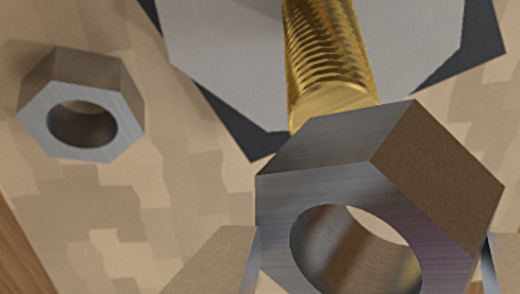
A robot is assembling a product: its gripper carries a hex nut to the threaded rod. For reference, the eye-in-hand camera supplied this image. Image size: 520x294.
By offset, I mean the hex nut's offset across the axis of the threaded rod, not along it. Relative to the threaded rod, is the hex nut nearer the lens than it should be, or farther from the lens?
Nearer

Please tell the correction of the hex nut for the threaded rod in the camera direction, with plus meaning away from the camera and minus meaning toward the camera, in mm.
+4.5 mm

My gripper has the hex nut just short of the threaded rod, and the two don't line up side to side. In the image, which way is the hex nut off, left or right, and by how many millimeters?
Right, 7.9 mm

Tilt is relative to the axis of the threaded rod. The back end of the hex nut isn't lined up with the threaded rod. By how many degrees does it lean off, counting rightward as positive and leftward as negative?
-30°

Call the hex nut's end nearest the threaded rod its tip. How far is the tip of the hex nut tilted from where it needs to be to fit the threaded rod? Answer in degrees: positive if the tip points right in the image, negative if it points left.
+30°

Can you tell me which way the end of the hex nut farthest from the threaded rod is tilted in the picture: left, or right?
Left

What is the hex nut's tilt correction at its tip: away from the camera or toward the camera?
The tip needs 6° toward the camera.

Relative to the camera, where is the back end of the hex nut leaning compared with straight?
Toward the camera

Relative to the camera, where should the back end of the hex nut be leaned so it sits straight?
Away from the camera
